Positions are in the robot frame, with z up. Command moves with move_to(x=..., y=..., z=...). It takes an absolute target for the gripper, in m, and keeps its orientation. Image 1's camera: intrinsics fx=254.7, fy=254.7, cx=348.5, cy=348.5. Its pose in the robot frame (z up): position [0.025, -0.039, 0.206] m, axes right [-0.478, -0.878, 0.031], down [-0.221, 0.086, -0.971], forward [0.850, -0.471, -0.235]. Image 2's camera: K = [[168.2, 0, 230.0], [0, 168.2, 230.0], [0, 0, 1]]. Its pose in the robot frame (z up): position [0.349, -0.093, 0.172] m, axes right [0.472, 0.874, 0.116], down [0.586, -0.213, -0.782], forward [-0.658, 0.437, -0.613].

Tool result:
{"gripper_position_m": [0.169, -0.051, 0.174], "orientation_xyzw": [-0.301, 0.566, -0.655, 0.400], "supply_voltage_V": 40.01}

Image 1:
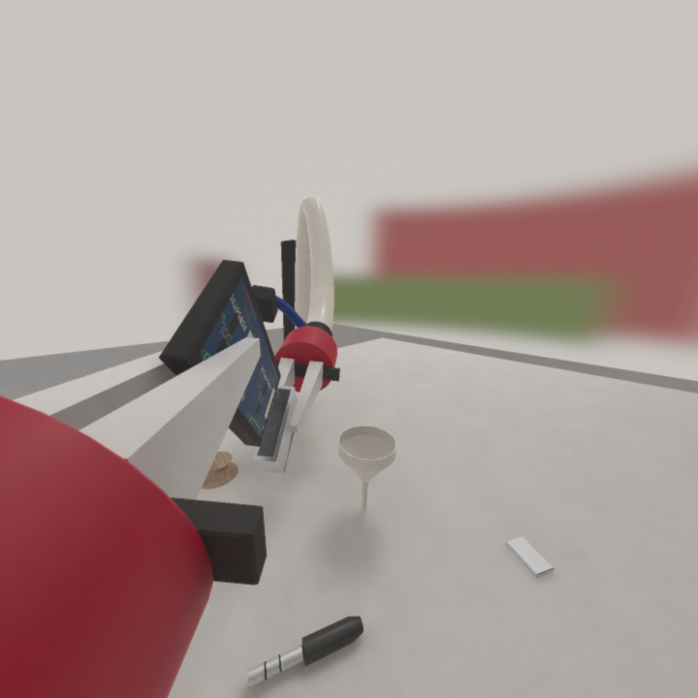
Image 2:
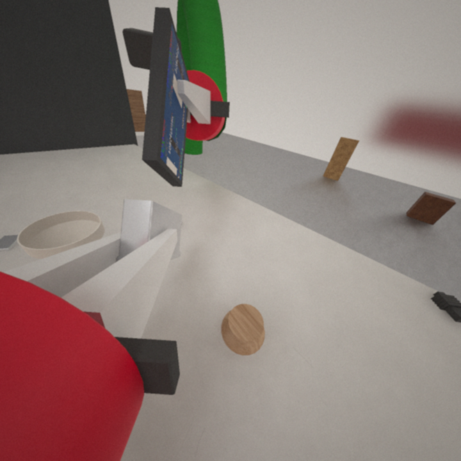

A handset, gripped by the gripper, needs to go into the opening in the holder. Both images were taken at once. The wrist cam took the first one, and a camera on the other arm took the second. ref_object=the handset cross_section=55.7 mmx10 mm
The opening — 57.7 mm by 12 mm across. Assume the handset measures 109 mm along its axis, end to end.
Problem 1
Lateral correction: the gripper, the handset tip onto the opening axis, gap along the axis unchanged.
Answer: move_to(x=0.168, y=-0.054, z=0.175)
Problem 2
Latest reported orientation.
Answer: [-0.301, 0.566, -0.655, 0.400]
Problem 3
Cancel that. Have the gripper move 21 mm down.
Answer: move_to(x=0.169, y=-0.051, z=0.153)
